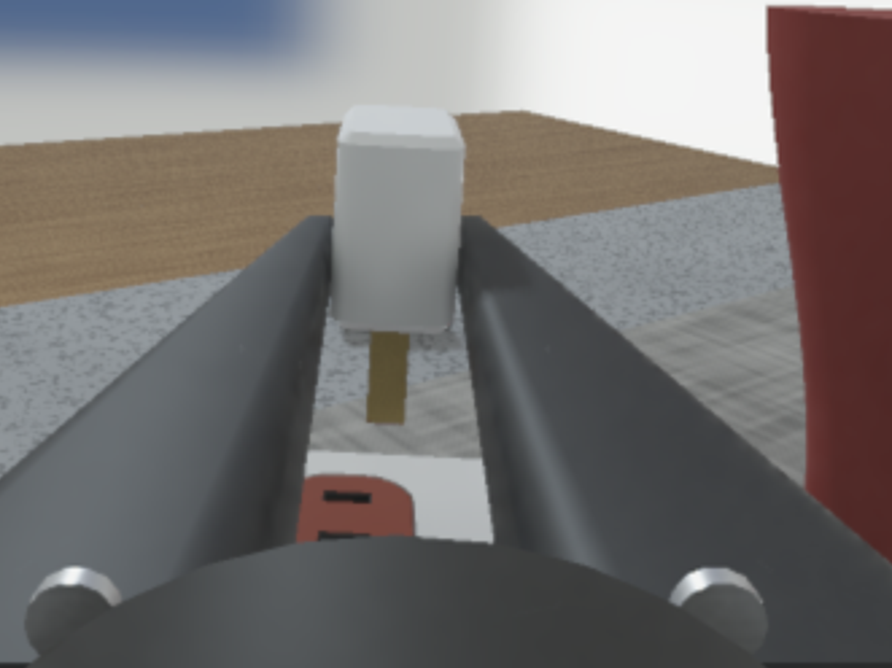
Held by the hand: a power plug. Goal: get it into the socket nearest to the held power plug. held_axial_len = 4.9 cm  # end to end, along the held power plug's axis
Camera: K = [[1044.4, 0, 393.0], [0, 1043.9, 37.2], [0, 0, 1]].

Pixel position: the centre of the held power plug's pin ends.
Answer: x=385, y=406
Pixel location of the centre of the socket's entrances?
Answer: x=345, y=517
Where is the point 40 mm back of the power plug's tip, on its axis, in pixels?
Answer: x=398, y=171
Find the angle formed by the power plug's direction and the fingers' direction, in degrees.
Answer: 94 degrees
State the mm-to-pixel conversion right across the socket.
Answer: 6.0
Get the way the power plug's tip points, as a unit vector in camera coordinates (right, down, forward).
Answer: [-0.05, 1.00, 0.08]
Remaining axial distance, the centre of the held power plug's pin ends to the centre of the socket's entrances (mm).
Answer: 17.6 mm
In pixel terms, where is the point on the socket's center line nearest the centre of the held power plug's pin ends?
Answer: x=351, y=414
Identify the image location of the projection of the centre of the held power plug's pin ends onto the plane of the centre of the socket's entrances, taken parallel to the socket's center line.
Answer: x=379, y=506
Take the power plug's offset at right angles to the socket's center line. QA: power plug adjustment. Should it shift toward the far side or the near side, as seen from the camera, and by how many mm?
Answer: Near side, 3.9 mm
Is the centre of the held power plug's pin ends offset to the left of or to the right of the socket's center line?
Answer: Right
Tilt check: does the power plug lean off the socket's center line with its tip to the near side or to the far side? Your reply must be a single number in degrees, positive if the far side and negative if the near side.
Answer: 0
